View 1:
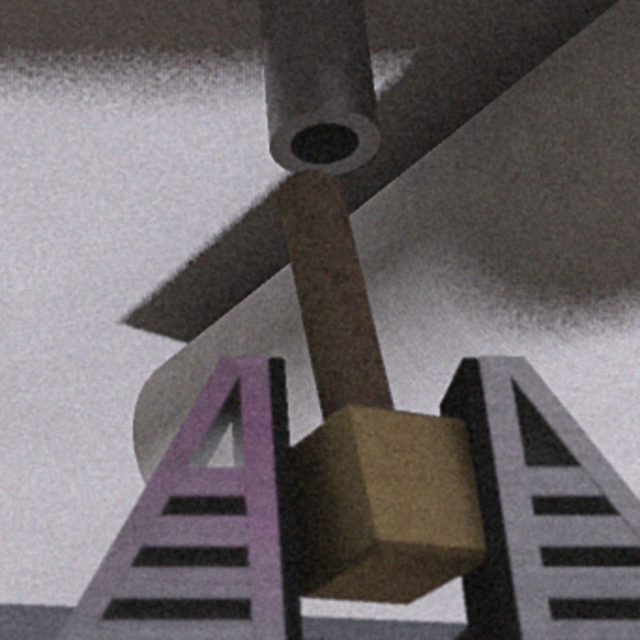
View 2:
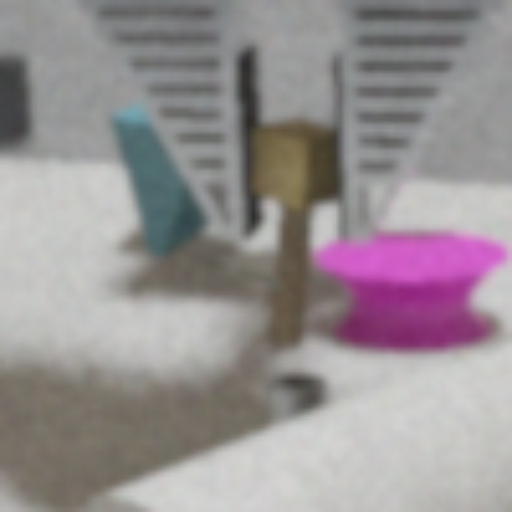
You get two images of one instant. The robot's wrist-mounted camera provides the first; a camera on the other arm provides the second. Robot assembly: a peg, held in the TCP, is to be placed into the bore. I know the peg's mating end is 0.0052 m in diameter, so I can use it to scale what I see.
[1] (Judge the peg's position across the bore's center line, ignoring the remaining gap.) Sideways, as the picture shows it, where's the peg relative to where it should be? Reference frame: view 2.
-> Too far left
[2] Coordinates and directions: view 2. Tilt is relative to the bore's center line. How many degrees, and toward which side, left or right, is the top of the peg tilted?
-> 6 degrees, right
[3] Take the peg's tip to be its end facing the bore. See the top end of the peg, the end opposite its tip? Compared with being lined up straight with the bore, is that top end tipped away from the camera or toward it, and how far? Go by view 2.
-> Toward the camera, 2 degrees.
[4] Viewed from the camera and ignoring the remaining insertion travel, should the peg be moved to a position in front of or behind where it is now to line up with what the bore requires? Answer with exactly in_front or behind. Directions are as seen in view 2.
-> in_front
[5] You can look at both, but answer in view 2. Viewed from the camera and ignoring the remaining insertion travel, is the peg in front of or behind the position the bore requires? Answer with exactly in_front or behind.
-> behind
